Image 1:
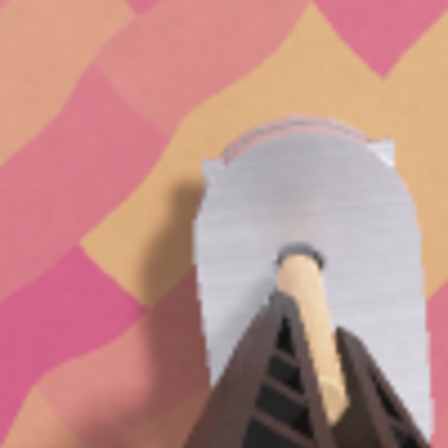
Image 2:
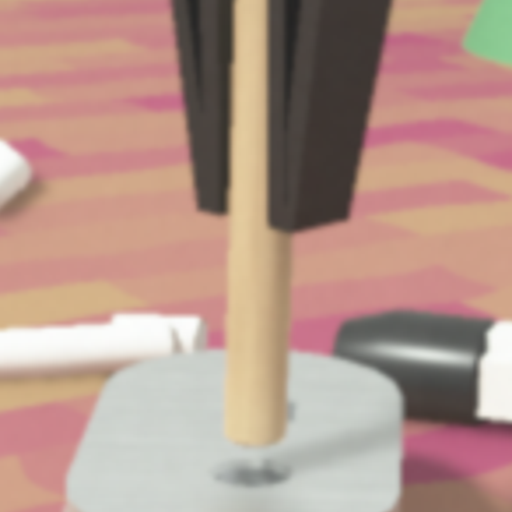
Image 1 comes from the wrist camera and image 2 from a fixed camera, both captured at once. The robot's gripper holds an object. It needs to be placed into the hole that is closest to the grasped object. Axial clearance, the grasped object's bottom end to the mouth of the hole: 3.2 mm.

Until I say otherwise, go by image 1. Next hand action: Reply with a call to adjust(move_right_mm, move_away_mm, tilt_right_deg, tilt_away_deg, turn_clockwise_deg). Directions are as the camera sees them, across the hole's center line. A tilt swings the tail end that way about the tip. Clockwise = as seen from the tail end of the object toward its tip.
adjust(0.2, 0.0, 0, 0, 0)
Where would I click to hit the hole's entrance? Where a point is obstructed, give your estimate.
(299, 268)
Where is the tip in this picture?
(298, 275)
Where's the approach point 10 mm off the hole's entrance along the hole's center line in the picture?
(303, 291)
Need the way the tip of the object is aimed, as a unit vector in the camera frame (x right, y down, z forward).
[0.00, -0.31, 0.95]
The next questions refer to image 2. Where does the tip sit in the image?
(255, 438)
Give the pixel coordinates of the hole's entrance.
(251, 472)
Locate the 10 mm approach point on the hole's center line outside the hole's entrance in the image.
(254, 365)
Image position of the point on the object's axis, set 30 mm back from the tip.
(265, 108)
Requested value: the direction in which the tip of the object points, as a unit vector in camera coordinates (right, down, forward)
[-0.06, 0.97, 0.23]
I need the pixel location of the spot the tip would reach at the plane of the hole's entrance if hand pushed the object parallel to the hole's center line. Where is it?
(253, 472)
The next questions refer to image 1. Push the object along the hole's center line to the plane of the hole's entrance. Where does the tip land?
(297, 268)
